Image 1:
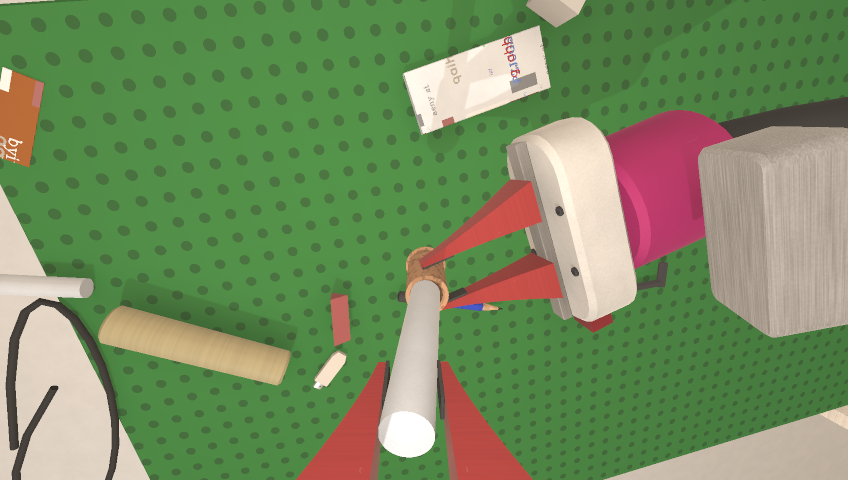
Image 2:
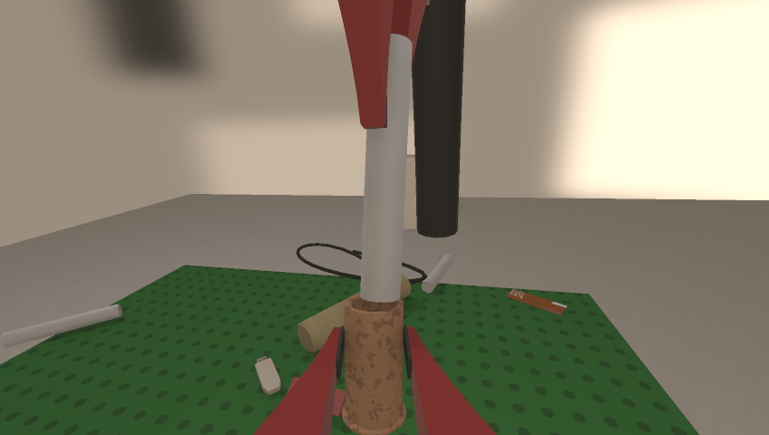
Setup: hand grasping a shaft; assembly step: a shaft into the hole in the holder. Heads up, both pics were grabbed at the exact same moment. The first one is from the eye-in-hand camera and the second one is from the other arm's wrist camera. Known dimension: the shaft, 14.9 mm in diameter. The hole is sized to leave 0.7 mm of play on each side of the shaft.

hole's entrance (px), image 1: (427, 295)
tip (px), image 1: (425, 293)
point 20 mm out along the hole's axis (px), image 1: (428, 314)
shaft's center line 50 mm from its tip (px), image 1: (418, 348)
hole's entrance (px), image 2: (373, 302)
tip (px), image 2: (380, 296)
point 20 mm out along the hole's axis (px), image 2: (373, 250)
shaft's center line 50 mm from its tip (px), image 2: (385, 161)
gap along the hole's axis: 2.2 mm
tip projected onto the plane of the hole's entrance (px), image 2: (380, 302)
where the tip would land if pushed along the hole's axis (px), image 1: (425, 291)
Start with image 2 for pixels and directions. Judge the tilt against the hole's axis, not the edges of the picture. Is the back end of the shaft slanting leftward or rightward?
It slants rightward.
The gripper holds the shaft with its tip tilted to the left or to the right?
The tip is tilted to the left.
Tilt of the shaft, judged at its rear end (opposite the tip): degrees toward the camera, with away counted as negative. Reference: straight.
-3°
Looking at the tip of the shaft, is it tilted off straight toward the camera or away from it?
Toward
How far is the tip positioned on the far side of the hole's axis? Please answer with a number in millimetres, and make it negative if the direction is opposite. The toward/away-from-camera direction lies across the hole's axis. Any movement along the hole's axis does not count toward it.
0.1
